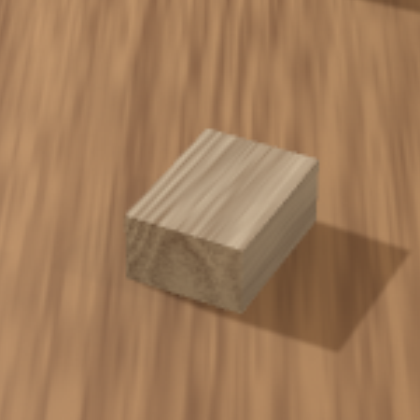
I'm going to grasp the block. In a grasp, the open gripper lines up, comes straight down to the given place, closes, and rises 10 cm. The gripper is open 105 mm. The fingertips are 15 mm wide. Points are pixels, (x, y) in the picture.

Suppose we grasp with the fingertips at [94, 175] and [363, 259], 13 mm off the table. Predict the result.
It's held firmly, and lifts cleanly.
